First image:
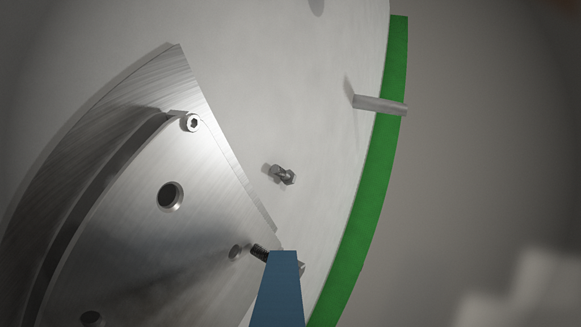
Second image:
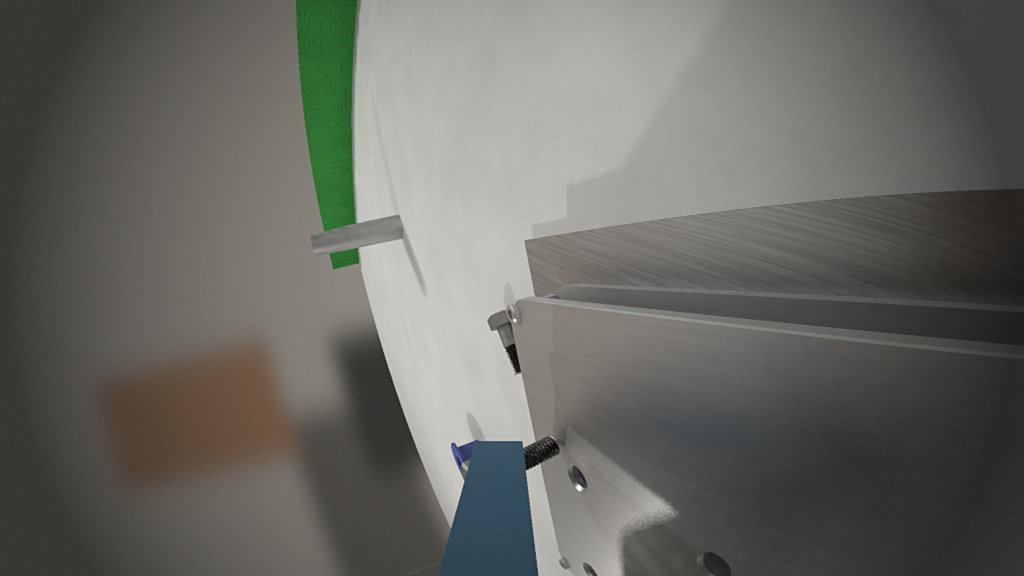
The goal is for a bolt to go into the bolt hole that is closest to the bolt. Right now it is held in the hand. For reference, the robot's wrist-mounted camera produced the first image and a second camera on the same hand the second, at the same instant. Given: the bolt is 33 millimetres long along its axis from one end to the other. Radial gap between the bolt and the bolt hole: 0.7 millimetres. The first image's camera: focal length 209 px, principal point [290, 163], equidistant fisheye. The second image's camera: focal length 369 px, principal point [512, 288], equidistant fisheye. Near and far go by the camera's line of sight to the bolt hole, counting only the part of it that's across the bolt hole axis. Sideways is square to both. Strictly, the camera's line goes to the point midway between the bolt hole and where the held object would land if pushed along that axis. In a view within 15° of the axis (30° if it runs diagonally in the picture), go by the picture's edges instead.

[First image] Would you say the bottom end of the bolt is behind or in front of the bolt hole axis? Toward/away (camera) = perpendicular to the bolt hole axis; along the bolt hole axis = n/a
Behind

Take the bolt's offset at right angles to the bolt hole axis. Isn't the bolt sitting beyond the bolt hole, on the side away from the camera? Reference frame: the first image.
Yes

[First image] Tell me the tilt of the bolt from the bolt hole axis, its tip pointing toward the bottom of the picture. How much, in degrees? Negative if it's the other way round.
-4.4

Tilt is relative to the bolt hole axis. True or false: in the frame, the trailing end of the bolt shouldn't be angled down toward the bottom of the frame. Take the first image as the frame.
True
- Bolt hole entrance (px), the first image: [235, 252]
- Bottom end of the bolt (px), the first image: [253, 248]
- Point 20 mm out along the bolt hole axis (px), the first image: [264, 268]
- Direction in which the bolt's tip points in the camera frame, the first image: [-0.84, -0.30, 0.44]
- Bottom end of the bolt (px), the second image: [553, 445]
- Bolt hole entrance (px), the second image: [577, 478]
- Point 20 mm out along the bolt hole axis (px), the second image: [527, 504]
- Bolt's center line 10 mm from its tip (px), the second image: [530, 456]
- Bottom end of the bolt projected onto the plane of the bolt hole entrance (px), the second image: [558, 442]
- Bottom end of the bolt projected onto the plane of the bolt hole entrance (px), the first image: [250, 246]

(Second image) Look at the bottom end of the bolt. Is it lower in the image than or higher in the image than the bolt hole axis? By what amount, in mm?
Higher, 15 mm

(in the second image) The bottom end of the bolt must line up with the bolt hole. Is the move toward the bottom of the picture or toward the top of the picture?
Down
